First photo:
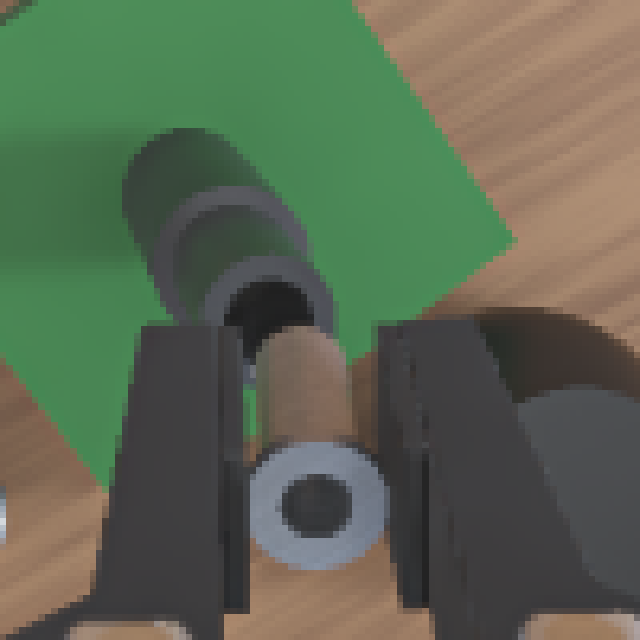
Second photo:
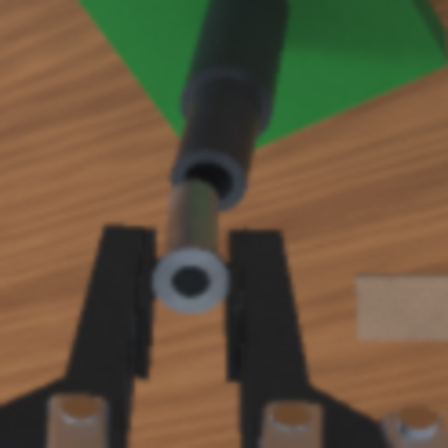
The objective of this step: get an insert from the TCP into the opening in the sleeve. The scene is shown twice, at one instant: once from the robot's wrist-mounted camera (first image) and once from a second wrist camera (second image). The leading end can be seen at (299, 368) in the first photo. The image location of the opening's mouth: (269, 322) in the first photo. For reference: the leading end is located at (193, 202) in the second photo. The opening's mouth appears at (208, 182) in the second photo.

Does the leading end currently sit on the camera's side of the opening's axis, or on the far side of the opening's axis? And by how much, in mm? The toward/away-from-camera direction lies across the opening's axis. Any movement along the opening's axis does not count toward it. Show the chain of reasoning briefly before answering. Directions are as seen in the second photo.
The second photo: leading end at (193, 202), opening at (208, 182)
The first photo: leading end at (299, 368), opening at (269, 322)
Let g be the gap along the axis, d the offset away from the second photo's camera, and s the offset to the right in the second photo
s ≈ -1.6 mm
In the second photo it looks 3.8 mm out along the axis: 0.61 g + 0.79 d = 3.8
In the first photo it looks 4.9 mm out along the axis: 0.32 g - 0.73 d - 0.6 s = 4.9
Solving: g = 8.4 mm, d = -1.7 mm
Answer: 1.7 mm to the camera's side
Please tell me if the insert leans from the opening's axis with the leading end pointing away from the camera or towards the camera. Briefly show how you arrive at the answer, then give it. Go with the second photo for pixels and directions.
If it were straight, the insert would be seen about 39° from end-on
It's seen about 29° from end-on
Its rear end leans 39 - 29 = 10° towards the camera, so its leading end points away from the camera
Answer: Away
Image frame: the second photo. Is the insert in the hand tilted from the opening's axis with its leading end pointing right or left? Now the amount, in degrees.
6° left
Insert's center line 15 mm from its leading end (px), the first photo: (309, 451)
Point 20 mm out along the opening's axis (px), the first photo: (309, 387)
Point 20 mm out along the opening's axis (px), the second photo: (189, 258)
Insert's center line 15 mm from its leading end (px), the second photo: (191, 251)
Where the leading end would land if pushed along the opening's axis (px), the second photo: (201, 171)
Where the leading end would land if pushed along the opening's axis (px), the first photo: (282, 342)
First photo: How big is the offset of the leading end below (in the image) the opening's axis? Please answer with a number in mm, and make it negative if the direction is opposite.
2.0
